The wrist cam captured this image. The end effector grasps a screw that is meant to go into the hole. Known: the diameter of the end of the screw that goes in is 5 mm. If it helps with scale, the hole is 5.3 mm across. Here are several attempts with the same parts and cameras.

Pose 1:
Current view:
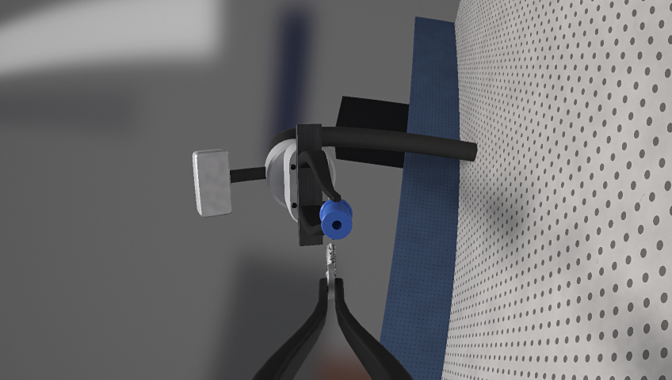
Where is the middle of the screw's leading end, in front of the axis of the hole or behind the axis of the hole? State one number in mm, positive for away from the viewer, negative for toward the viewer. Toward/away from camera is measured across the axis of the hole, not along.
+10.2

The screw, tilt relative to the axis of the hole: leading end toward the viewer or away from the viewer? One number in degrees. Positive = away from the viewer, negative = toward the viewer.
-7

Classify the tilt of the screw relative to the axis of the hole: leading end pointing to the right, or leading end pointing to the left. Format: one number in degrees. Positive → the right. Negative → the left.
0
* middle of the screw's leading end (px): (330, 246)
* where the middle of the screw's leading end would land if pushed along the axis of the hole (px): (330, 243)
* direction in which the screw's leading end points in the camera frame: [-0.02, -0.32, 0.95]
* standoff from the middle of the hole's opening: 5.9 mm

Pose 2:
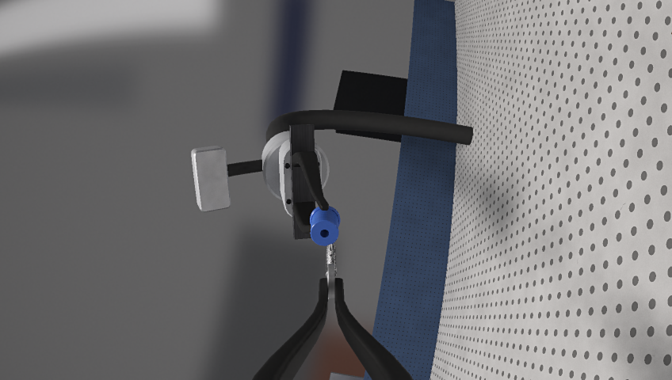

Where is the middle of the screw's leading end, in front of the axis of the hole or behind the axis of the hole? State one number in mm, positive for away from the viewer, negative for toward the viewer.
-1.0

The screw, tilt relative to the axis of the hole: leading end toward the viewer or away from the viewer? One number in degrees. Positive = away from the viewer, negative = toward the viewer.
-1

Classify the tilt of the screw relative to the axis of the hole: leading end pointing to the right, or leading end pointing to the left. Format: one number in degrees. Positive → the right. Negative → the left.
0
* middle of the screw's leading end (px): (330, 247)
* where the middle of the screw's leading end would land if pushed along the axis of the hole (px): (330, 232)
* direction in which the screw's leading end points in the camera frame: [-0.02, -0.30, 0.95]
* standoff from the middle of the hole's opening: 21.6 mm

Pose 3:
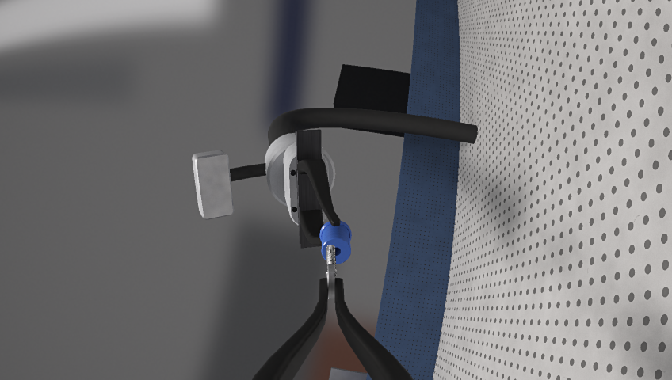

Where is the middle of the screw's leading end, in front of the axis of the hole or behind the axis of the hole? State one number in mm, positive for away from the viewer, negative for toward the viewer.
-6.5

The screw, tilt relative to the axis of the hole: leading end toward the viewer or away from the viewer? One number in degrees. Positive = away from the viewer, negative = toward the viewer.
0

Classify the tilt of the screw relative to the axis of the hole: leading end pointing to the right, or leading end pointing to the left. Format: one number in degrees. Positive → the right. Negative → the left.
0
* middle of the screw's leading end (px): (330, 248)
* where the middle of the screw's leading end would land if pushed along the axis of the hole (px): (330, 241)
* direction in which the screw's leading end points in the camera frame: [-0.02, -0.29, 0.96]
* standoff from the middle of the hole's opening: 8.8 mm

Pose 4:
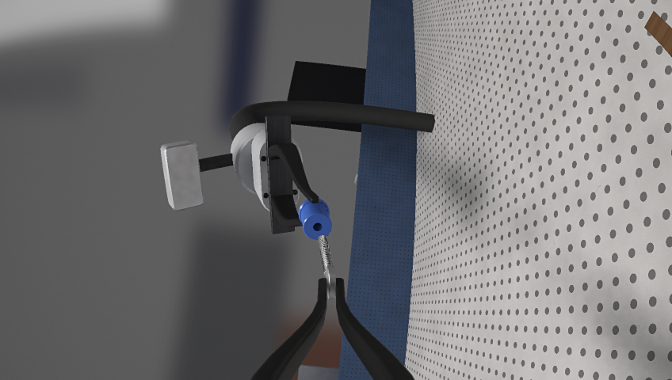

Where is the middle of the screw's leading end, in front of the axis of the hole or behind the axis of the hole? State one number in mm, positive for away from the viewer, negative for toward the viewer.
-1.5

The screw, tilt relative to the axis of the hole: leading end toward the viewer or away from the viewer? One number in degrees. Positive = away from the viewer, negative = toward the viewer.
-10

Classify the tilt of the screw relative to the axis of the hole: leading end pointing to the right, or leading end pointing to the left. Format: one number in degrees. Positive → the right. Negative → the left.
+3
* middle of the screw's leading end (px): (322, 238)
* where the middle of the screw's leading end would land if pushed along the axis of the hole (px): (318, 224)
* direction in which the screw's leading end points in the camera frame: [-0.14, -0.47, 0.87]
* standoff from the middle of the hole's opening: 19.0 mm

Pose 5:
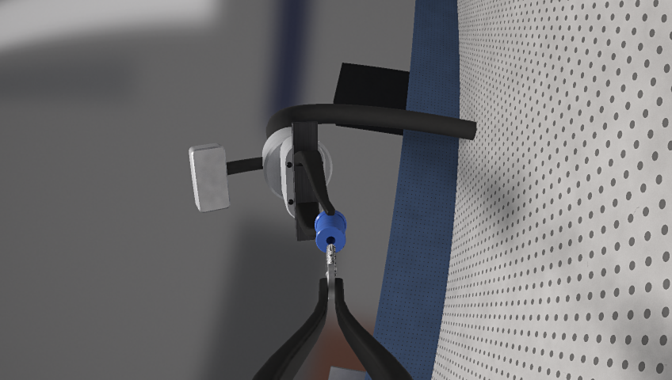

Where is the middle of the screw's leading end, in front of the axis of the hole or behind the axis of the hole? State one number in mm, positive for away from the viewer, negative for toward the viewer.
0.0

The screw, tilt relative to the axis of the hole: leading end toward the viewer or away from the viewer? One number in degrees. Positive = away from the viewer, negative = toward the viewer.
0

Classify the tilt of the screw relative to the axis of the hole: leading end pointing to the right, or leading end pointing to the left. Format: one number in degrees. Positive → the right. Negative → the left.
0
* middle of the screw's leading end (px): (330, 247)
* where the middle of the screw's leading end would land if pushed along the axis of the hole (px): (330, 240)
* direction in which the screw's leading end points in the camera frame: [-0.02, -0.30, 0.95]
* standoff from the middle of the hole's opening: 9.0 mm

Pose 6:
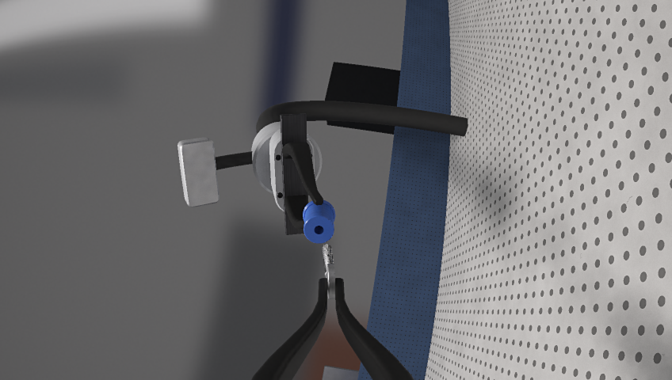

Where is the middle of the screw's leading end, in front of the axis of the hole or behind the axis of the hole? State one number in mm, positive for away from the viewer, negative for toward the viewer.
+6.9

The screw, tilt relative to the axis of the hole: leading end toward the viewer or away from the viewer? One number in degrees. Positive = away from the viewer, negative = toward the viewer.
0

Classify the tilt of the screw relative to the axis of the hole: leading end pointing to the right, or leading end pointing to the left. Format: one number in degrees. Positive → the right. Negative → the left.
-2
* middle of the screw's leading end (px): (326, 247)
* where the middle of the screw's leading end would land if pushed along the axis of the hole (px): (326, 241)
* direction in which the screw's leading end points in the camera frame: [-0.08, -0.30, 0.95]
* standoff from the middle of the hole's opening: 8.4 mm

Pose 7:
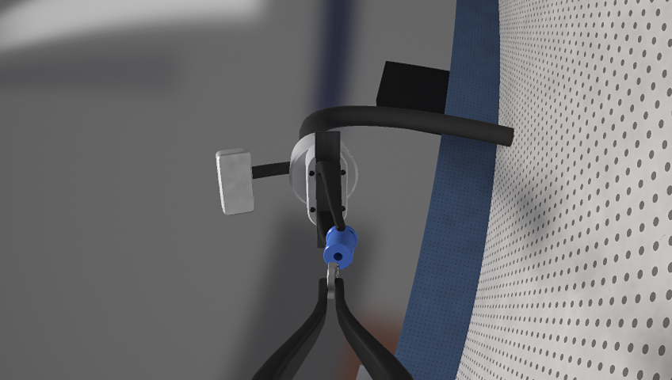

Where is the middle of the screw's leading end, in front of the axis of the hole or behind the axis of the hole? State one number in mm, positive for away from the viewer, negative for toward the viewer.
+1.4

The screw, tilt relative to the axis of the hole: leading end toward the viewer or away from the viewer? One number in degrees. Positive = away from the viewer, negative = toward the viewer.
+21

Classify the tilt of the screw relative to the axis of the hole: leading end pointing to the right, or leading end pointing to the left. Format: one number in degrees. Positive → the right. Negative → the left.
0
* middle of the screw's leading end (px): (334, 266)
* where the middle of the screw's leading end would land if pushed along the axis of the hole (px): (336, 258)
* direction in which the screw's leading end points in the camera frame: [0.04, 0.04, 1.00]
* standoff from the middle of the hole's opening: 9.2 mm
